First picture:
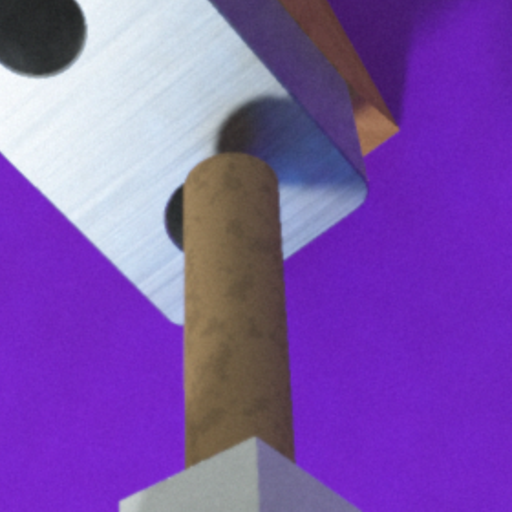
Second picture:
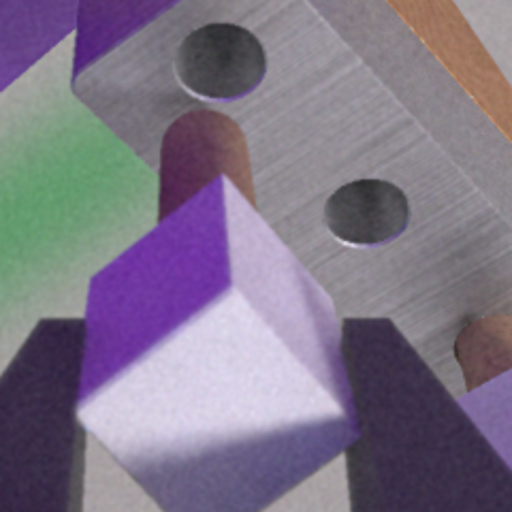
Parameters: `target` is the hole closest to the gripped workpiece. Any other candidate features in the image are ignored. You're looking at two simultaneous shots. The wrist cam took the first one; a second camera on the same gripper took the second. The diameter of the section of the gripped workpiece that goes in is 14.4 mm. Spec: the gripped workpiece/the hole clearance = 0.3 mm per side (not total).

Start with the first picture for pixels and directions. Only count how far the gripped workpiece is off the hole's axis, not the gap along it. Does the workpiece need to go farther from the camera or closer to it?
Farther from the camera, by 10.5 mm.

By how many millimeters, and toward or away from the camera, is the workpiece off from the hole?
10.5 mm toward the camera.

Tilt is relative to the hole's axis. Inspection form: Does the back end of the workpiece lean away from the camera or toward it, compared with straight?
The back end leans 18° away from the camera.

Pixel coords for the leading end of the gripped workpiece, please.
(231, 187)

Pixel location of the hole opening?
(212, 218)

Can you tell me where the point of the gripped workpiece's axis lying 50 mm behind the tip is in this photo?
(240, 463)

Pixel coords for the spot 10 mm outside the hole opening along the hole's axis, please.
(213, 248)

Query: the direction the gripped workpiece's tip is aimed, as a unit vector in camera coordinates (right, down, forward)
[-0.01, -0.78, 0.63]

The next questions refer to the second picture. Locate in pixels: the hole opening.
(219, 63)

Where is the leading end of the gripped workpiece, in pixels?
(204, 151)

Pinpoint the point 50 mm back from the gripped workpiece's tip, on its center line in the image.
(209, 268)

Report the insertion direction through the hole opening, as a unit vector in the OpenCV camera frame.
[0.00, -0.54, 0.84]

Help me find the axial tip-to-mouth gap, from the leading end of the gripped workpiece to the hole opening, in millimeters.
10.1 mm

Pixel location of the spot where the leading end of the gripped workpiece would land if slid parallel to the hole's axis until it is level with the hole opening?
(202, 115)

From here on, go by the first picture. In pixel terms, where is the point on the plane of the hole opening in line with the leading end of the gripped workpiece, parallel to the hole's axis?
(230, 158)
